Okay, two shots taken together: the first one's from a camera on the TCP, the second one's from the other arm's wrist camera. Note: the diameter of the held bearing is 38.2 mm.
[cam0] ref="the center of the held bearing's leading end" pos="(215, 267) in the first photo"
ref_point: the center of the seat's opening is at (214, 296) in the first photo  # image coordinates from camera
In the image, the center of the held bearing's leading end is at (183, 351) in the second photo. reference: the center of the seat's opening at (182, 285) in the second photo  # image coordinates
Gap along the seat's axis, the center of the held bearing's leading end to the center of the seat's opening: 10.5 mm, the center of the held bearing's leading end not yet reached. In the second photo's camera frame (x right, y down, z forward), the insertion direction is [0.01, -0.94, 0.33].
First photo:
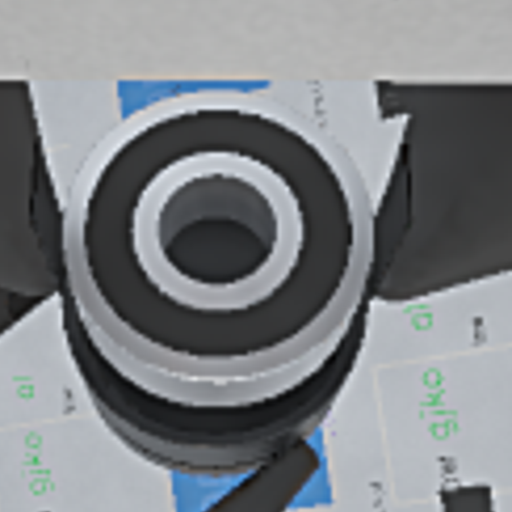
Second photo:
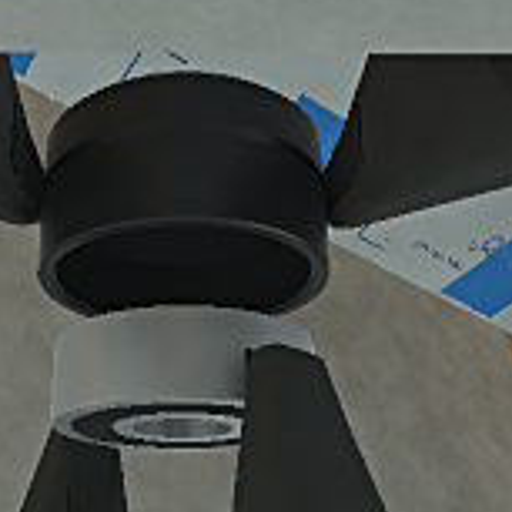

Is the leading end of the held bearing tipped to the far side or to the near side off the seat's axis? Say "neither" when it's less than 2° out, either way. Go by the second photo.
neither
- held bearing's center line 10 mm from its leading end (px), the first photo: (217, 235)
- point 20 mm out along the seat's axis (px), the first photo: (216, 237)
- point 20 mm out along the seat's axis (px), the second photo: (182, 413)
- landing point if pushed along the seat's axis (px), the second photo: (182, 286)
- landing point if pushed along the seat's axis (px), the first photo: (214, 296)
